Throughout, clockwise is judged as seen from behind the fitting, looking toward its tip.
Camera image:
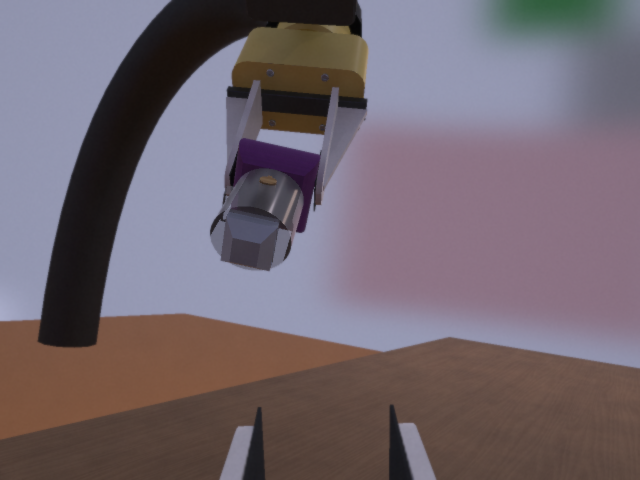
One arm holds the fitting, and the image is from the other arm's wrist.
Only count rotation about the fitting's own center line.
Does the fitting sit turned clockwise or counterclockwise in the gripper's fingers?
counterclockwise
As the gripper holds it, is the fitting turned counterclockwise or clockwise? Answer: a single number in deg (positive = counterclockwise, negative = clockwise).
7.5
